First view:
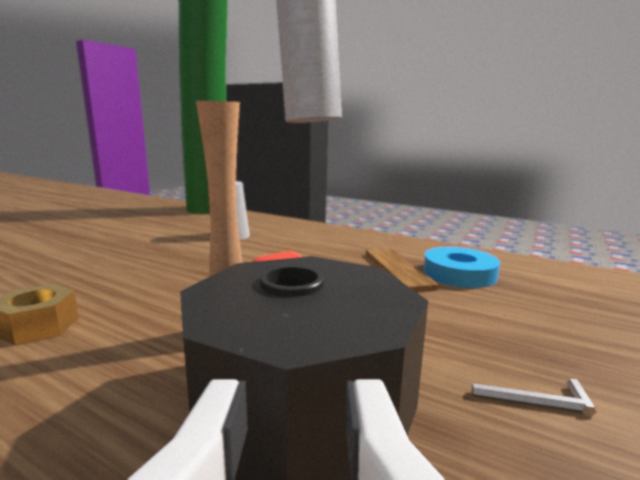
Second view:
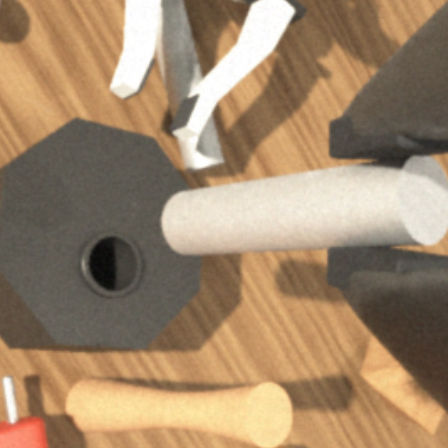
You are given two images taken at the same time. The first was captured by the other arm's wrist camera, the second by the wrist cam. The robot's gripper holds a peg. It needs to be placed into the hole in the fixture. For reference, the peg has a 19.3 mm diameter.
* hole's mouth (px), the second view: [113, 263]
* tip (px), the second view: [188, 223]
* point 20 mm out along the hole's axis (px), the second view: [141, 256]
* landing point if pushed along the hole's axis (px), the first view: [311, 277]
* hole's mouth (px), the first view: [292, 276]
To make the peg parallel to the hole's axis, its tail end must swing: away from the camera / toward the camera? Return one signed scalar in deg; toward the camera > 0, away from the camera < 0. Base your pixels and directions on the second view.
1
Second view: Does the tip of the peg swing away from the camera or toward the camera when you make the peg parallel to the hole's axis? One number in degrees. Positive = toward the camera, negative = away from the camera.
-1
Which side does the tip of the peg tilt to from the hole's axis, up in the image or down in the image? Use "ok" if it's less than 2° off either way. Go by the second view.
up
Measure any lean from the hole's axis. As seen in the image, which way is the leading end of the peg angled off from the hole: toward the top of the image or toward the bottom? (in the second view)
top
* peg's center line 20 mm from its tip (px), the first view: [309, 57]
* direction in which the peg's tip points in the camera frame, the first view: [0.07, 0.98, 0.21]
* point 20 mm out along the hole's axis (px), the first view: [292, 226]
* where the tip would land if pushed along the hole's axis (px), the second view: [97, 250]
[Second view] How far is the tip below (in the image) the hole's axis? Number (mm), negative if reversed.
-6.1
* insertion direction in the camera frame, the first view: [-0.02, 0.96, 0.28]
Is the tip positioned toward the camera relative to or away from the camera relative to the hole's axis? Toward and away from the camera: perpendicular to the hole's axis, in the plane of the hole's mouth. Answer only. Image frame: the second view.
toward
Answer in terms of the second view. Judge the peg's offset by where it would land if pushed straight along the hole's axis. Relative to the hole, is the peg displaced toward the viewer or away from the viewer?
Toward the viewer
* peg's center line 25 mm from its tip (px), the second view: [243, 217]
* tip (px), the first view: [313, 119]
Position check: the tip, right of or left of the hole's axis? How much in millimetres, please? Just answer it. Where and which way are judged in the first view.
7.6 mm right
